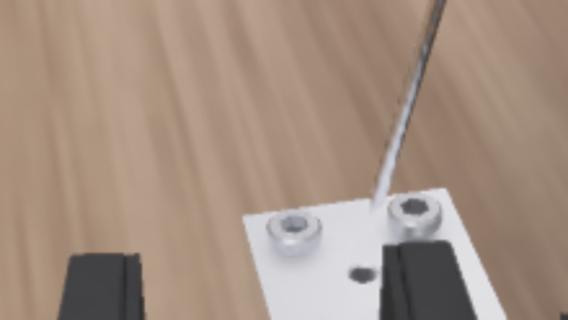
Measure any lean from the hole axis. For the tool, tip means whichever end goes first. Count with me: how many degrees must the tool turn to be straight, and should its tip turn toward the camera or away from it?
3 degrees, away from the camera.

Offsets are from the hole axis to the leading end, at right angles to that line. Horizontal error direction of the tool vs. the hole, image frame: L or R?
R

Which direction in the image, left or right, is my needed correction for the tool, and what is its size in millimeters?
Left, 0.9 mm

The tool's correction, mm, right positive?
-0.9 mm

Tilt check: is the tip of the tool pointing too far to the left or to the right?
left
